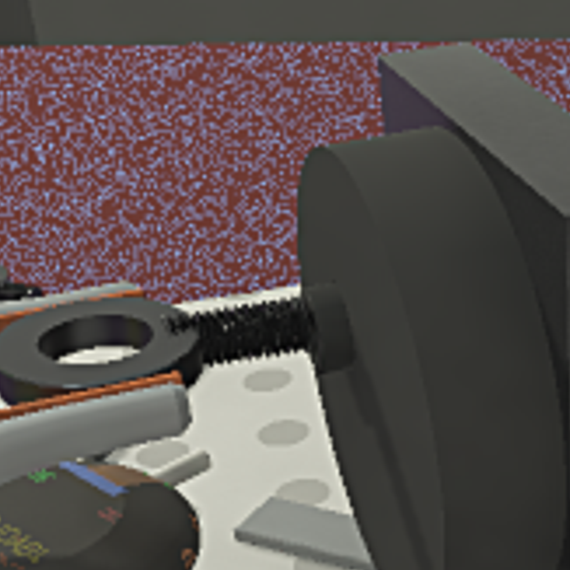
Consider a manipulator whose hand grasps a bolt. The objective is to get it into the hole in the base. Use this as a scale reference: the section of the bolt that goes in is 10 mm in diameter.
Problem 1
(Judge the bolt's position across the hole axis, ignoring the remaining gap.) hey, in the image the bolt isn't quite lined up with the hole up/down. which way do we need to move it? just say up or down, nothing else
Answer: down
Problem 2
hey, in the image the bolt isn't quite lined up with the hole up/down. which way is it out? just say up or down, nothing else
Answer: up
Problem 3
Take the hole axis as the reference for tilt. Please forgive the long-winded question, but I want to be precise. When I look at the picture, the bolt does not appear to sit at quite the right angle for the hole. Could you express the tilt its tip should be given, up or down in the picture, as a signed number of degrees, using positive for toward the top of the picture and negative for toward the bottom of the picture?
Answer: +3°
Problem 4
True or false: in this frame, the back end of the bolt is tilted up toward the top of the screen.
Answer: True
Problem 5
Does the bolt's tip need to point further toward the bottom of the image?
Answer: No
